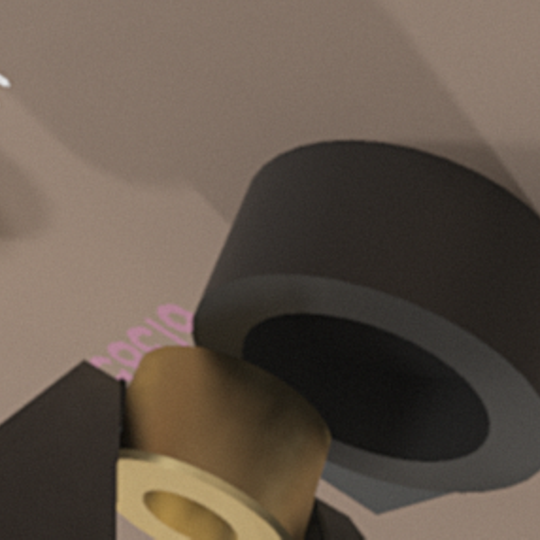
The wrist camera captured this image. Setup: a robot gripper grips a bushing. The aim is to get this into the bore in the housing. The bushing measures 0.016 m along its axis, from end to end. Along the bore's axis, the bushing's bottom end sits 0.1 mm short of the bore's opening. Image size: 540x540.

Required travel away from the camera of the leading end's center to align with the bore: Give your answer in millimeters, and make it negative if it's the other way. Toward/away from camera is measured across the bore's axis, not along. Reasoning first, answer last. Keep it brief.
Leading end at x=231, y=407, bore at x=360, y=390
Gap along the axis ≈ 0.1 mm
Pushed straight in, it lands at x=231, y=406
Its miss has a component of 64.1 px further from the camera
Scale that way ≈ 3.52 px/mm
Offset = 64.1 / 3.52 = 18.2 mm
Final answer: -18.2
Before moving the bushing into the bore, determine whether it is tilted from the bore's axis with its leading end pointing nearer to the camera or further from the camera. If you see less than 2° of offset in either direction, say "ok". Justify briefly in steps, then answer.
Leading end at x=231, y=407
10 mm back along its center line: x=205, y=475
If it were straight, that would be at x=205, y=475
The difference has a component of 0.0 px nearer to the camera
At about 2.98 px/mm, that's 0.0 / 2.98 = 0.0 mm
Its tail end leans asin(0.0 / 10) = 0° that way
Final answer: ok
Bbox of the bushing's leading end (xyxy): [138, 345, 329, 465]
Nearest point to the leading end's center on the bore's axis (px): x=360, y=391
